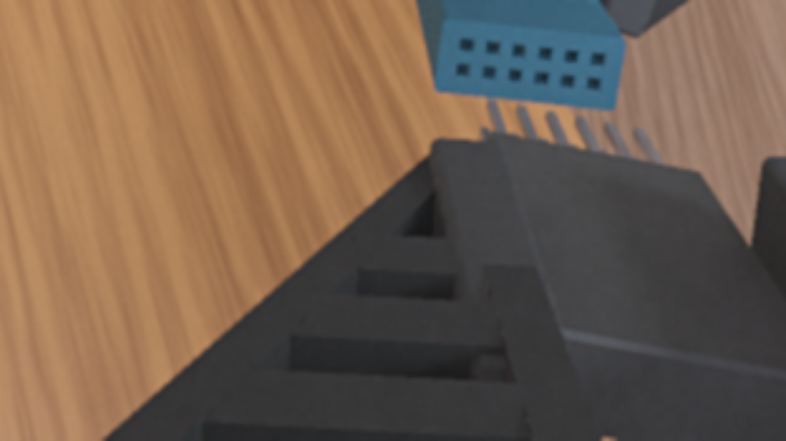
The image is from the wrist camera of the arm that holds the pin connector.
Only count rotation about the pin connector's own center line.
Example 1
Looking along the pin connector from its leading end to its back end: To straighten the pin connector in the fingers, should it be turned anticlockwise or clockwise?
Clockwise
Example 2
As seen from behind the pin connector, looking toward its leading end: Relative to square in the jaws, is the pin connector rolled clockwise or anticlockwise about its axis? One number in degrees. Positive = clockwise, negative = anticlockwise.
9
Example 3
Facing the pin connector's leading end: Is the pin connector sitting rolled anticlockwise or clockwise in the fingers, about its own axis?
Anticlockwise
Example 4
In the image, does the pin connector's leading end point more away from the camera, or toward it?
Away
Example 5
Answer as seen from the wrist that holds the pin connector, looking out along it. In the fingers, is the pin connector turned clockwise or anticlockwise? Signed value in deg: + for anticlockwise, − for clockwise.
-9
